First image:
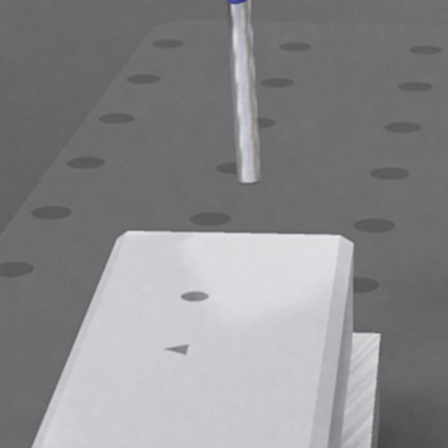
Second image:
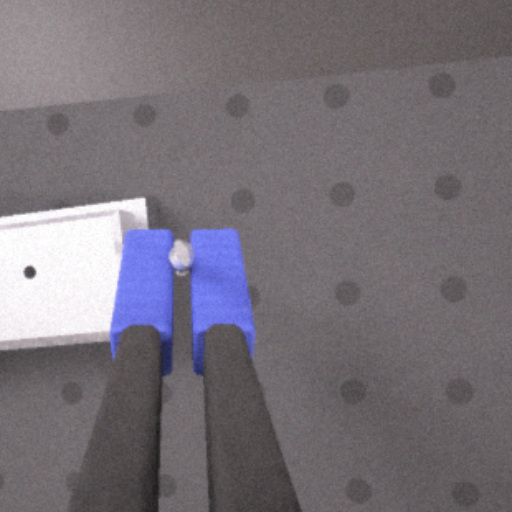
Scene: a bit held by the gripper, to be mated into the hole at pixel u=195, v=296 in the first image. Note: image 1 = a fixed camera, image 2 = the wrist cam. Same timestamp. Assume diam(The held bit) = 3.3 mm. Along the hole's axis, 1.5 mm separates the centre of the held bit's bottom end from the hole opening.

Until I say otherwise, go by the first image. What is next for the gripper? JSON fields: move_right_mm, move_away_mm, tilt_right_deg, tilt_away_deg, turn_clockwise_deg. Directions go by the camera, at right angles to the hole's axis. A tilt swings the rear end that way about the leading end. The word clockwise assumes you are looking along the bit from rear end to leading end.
{"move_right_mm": -7.5, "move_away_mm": -39.6, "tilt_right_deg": 3, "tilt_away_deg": -11, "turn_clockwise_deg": 0}
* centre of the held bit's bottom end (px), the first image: (249, 182)
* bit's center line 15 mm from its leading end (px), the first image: (243, 76)
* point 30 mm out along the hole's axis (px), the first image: (190, 64)
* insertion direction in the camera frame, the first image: [0.03, 0.93, 0.36]
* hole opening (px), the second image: (29, 272)
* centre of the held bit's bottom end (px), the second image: (182, 269)
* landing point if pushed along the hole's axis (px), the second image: (183, 268)
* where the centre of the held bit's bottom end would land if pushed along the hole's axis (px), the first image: (249, 193)
